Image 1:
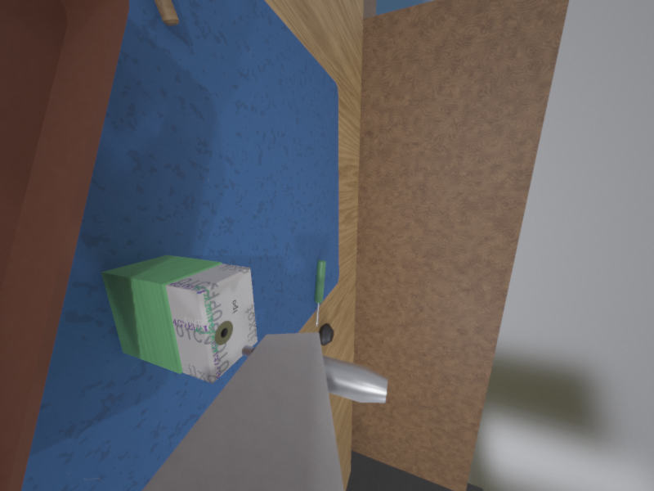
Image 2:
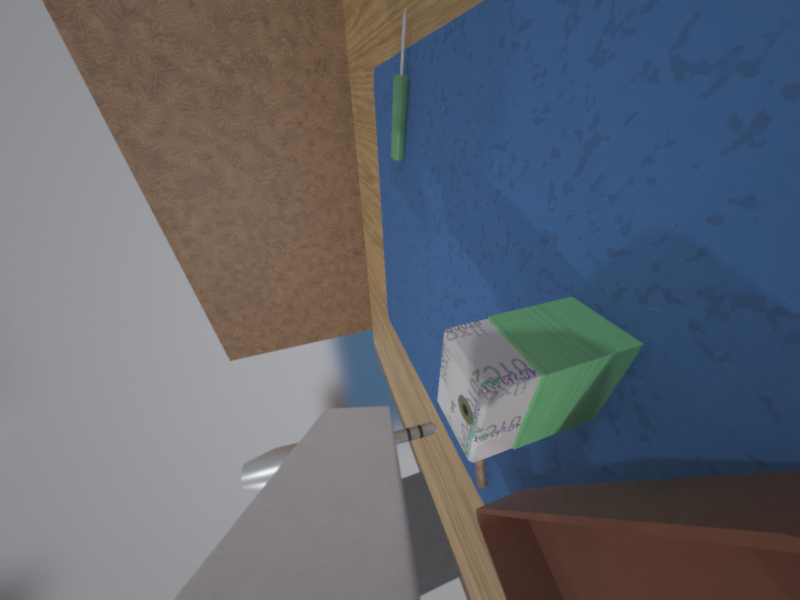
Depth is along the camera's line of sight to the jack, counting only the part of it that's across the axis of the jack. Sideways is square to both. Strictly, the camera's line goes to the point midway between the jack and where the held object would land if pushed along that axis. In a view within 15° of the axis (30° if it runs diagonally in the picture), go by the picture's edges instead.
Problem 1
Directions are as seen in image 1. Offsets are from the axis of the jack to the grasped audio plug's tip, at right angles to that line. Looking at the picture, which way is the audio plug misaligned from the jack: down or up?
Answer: Down
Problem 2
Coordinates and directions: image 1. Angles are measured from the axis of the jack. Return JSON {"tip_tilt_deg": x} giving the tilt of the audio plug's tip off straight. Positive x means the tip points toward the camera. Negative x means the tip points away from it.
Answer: {"tip_tilt_deg": 3.5}
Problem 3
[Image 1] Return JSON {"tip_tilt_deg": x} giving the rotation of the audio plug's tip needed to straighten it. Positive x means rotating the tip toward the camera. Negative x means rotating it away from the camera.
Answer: {"tip_tilt_deg": -3.5}
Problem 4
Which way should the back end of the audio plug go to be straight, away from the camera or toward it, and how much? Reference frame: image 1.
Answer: Toward the camera, 3.5 degrees.
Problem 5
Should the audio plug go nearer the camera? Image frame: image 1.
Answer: No
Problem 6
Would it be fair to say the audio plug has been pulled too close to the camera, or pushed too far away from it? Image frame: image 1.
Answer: pulled
